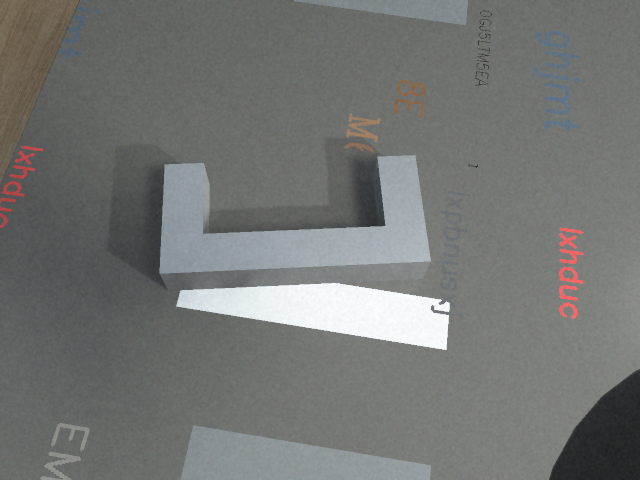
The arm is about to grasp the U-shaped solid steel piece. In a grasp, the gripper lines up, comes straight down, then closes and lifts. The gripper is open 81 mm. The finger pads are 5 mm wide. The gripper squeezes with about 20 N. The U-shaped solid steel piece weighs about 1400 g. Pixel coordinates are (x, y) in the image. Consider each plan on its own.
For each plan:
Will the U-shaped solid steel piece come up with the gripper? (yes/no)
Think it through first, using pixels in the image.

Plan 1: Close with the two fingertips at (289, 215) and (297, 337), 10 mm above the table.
Way in: clear.
The fingers overlap it by 18 mm from their tips.
Width at the pads: 24 mm
Once gripped, the pads press on it head-on.
Weight: about 1400 g
Center of mass: (294, 236), 13 mm horizontally from the middle of where it's gripped
The pads can hold that.
Answer: yes

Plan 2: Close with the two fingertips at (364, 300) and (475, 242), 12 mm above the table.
Way in: clear.
The fingers overlap it by 16 mm from their tips.
They meet a corner or a slope.
That's too steep for friction to hold.
Answer: no

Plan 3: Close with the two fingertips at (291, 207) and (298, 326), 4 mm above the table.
Way in: clear.
The fingers overlap it by 24 mm from their tips.
Width at the pads: 24 mm
Once gripped, the pads press on it head-on.
Weight: about 1400 g
Center of mass: (294, 236), 14 mm horizontally from the middle of where it's gripped
The pads can hold that.
Answer: yes

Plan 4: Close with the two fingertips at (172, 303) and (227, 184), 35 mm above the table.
Way in: clear.
Between the pads: nothing. They close 7 mm short of it.
Answer: no

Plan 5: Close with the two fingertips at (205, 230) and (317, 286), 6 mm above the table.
Way in: a finger hits the U-shaped solid steel piece at (195, 215).
Answer: no

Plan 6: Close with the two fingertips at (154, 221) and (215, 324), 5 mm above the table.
Way in: clear.
The fingers overlap it by 23 mm from their tips.
They meet a corner or a slope.
That's too steep for friction to hold.
Answer: no

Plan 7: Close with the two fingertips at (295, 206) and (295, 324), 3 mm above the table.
Way in: clear.
The fingers overlap it by 25 mm from their tips.
Width at the pads: 24 mm
Once gripped, the pads press on it head-on.
Weight: about 1400 g
Center of mass: (294, 236), 14 mm horizontally from the middle of where it's gripped
The pads can hold that.
Answer: yes
